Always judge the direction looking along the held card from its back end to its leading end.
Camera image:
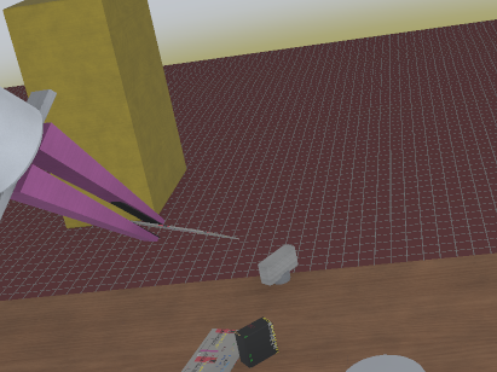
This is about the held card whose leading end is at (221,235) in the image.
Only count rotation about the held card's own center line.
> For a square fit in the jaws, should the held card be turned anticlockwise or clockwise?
anticlockwise

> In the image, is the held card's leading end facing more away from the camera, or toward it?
toward
